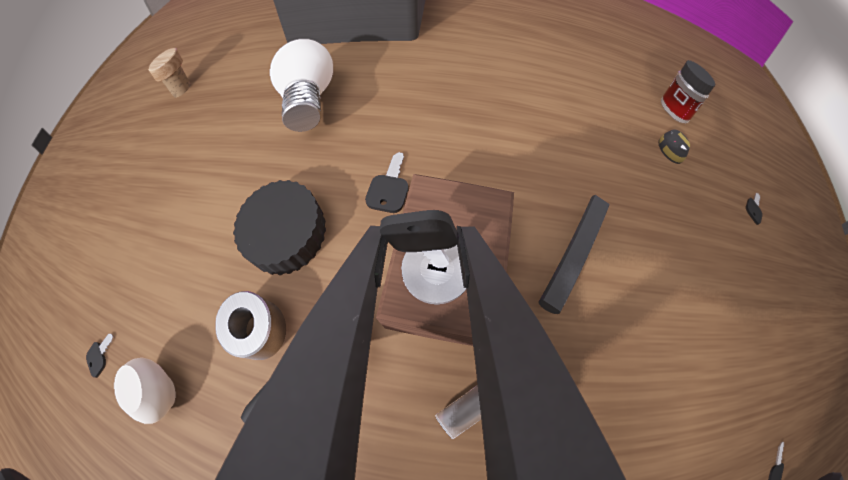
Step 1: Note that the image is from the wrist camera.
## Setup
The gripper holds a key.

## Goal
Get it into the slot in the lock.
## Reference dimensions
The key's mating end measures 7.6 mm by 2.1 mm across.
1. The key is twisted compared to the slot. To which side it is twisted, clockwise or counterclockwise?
Counterclockwise
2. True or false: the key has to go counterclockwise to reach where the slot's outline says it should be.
False.
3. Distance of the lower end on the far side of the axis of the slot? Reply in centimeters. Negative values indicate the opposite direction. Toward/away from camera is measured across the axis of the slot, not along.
+0.10
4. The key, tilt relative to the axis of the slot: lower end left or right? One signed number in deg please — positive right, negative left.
+16
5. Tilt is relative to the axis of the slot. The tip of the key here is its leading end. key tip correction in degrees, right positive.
-16
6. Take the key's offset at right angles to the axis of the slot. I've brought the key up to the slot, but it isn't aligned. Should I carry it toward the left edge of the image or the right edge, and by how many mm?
The left edge, 1.5 mm
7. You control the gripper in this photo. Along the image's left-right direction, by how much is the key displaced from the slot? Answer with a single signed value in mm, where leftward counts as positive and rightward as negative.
-1.5 mm
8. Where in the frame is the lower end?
(441, 264)
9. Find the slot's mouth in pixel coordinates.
(437, 268)
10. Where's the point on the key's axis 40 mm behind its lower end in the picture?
(410, 218)
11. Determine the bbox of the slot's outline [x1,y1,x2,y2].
[426, 263, 447, 272]
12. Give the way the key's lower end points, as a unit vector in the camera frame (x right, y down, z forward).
[0.27, 0.40, 0.87]
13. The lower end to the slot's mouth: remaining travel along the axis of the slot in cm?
0.16 cm
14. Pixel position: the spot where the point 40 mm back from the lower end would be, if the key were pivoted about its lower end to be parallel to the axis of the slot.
(447, 218)
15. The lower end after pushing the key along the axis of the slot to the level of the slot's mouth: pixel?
(441, 266)
